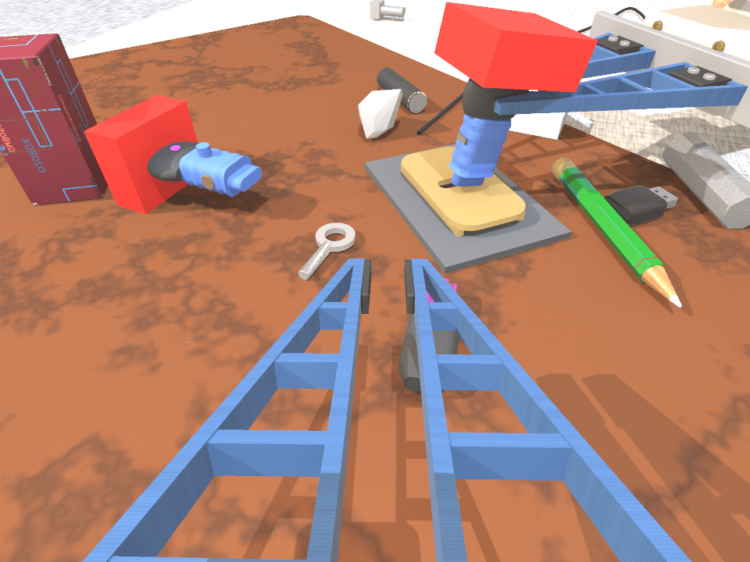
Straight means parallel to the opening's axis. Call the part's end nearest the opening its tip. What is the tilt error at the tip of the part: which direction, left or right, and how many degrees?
Left, 9°

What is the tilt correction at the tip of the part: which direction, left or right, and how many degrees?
Right, 9°

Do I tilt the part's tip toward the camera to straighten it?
No.

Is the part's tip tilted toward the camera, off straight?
Yes.

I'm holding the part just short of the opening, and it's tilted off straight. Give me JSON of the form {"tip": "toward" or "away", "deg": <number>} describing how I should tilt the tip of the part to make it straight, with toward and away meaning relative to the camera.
{"tip": "away", "deg": 5}

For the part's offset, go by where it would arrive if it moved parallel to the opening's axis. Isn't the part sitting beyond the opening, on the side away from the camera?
No

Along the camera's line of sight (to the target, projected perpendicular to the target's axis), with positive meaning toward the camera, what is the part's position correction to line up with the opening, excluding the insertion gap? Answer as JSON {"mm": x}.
{"mm": -4.6}

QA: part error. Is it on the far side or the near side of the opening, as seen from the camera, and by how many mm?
Near side, 4.6 mm

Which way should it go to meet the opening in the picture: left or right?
Left

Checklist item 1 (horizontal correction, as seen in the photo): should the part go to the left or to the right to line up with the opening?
Left
